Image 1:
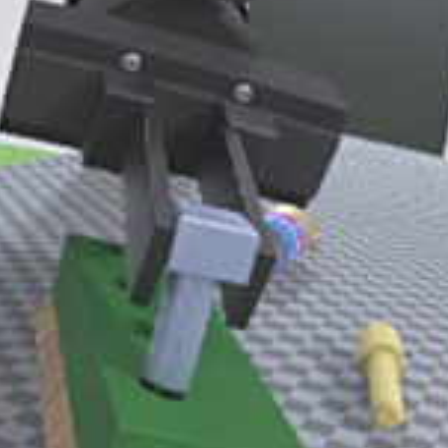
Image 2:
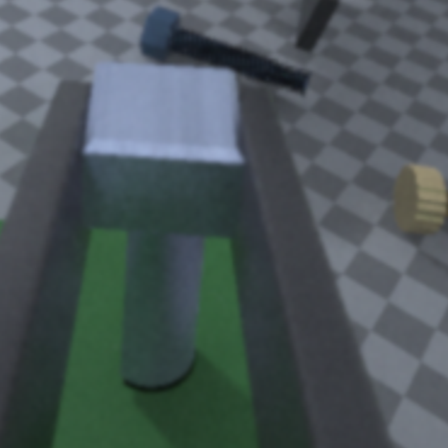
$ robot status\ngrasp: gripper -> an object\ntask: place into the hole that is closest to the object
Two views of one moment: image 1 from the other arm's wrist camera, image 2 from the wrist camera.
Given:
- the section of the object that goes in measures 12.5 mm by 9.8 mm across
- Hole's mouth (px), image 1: (166, 388)
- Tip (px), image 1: (169, 379)
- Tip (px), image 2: (148, 346)
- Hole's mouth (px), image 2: (150, 352)
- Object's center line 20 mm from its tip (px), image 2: (155, 233)
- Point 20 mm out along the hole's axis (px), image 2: (152, 240)
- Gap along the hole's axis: 2.0 mm
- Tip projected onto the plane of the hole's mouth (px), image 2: (147, 356)
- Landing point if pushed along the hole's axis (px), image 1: (166, 387)
